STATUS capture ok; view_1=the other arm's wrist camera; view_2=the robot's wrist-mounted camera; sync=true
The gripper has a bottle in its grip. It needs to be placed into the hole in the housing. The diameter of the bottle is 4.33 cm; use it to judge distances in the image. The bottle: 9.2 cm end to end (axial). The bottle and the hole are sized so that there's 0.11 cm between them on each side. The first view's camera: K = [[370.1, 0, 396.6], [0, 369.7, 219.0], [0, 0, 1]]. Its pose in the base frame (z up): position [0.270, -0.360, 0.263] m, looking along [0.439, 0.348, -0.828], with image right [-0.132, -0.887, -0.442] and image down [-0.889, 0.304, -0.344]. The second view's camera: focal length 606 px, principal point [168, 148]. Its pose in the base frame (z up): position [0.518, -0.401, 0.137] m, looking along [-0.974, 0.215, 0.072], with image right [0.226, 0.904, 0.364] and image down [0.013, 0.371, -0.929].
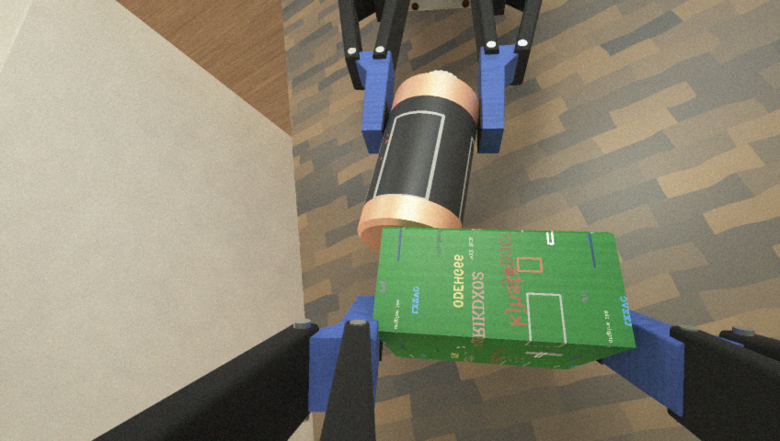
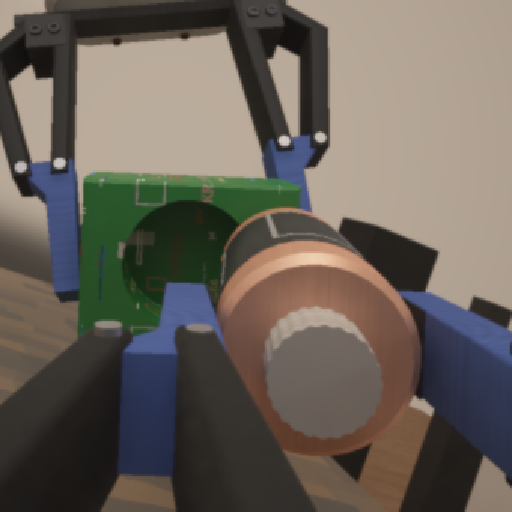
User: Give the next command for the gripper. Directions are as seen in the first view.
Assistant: Swing the bottle's rear end 7.3 degrees to the left, pivoting on its leading end. Move the bottle 32.7 mm to the right. Then push it straight in.
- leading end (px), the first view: [406, 246]
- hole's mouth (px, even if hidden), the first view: [486, 258]
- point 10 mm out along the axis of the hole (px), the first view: [485, 235]
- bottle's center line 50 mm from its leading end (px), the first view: [426, 150]
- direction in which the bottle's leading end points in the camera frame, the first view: [-0.21, 0.88, -0.42]
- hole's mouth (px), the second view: [188, 265]
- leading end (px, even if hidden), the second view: [285, 270]
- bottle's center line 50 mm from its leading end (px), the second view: [300, 315]
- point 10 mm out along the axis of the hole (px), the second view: [189, 272]
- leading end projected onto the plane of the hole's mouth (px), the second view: [282, 268]
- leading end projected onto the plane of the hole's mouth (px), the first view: [405, 255]
